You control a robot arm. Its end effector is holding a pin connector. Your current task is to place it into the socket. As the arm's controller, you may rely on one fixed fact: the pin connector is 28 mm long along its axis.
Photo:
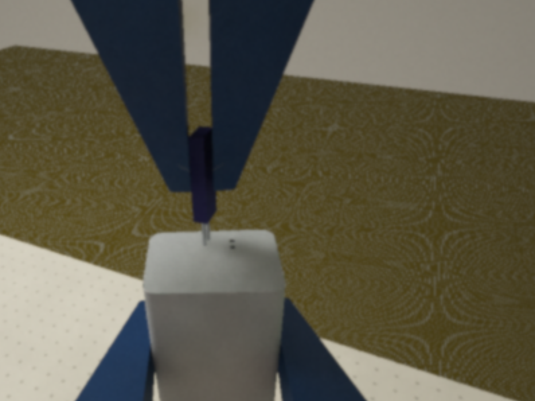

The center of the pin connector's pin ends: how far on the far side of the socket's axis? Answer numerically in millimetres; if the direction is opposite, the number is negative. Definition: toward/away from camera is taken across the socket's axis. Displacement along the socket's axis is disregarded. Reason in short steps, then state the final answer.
Tip at (206, 241), socket at (232, 243)
Gap along the axis ≈ 0.2 mm
Pushed straight in, it lands at (206, 242)
Its miss has a component of 1.7 px farther from the camera
Scale that way ≈ 2.44 px/mm
Offset = 1.7 / 2.44 = 0.7 mm
So: 0.7
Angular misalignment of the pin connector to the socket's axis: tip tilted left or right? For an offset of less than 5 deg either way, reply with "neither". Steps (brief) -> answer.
Tip at (206, 241)
20 mm back along its center line: (202, 167)
If it were straight, that would be at (203, 167)
The difference has a component of 1.3 px left
At about 4.6 px/mm, that's 1.3 / 4.6 = 0.3 mm
Its tail end leans asin(0.3 / 20) = 1° that way, so its tip points right
So: neither
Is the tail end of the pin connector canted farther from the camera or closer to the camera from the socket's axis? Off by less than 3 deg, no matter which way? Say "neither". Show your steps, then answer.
If it were straight, the pin connector would be seen about 54° from end-on
It's seen about 55° from end-on
Its tail end leans 55 - 54 = 1° farther from the camera, so its tip points closer to the camera
So: neither
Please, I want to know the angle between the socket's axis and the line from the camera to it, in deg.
54
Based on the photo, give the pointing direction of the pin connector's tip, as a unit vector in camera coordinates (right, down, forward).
[0.09, 0.83, 0.55]
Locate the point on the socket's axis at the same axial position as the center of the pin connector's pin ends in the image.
(232, 243)
